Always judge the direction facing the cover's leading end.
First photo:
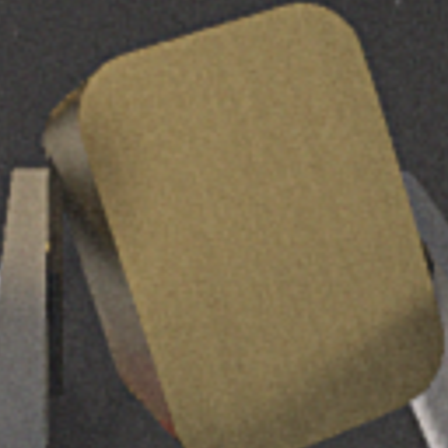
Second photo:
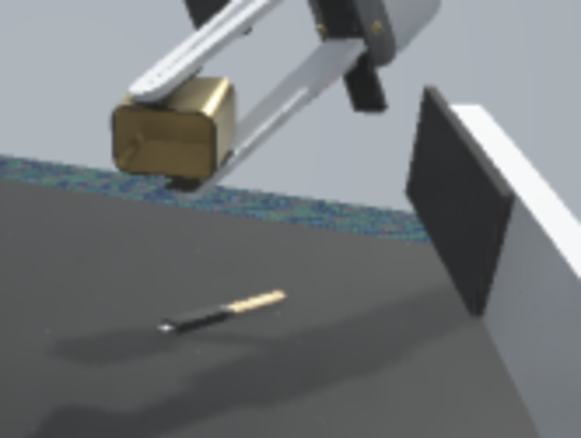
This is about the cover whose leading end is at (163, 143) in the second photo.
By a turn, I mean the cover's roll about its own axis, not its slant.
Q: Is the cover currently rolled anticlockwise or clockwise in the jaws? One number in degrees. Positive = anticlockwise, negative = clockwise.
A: -18.3

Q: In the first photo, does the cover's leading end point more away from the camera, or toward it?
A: away
